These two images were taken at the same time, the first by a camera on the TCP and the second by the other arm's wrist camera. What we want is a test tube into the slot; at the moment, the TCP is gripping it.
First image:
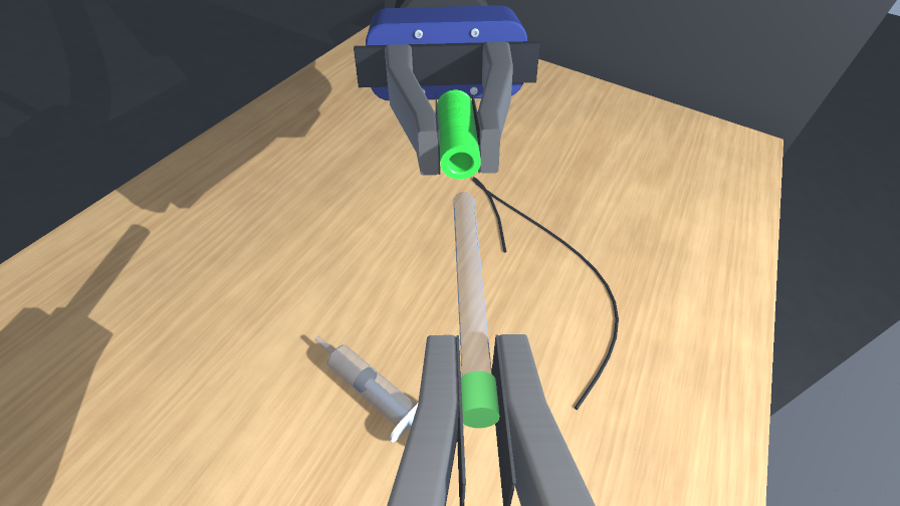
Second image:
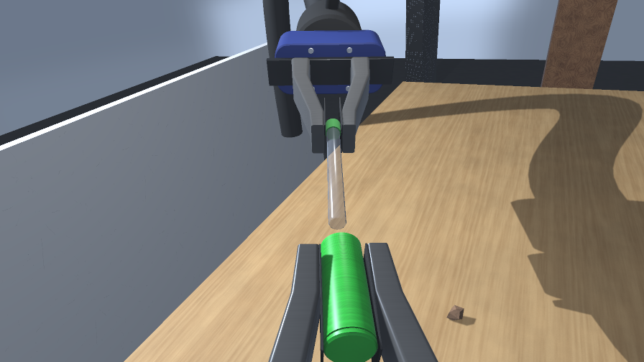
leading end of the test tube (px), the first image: [463, 199]
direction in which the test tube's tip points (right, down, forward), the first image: [-0.02, -0.67, 0.74]
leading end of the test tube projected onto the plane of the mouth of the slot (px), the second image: [340, 253]

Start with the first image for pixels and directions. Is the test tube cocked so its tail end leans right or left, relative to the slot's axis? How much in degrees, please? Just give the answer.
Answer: left, 1°
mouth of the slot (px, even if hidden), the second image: [340, 247]

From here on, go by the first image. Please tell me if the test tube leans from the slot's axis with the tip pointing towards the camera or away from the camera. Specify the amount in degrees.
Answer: away, 5°

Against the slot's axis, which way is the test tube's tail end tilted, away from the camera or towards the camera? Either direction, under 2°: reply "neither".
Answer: towards
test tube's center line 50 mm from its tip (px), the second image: [334, 163]
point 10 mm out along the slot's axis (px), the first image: [462, 178]
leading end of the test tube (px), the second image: [337, 223]
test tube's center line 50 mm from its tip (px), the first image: [470, 289]
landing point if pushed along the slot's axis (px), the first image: [460, 169]
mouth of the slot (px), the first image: [460, 163]
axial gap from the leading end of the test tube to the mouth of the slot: 19.9 mm

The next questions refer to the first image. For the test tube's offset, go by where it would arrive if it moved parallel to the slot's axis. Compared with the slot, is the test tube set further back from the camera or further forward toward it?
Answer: Further back

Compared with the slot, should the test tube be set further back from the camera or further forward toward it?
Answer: Further forward

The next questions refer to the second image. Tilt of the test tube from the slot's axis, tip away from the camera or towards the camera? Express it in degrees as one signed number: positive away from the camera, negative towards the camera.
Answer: 5

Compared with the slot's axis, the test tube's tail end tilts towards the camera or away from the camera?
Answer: towards
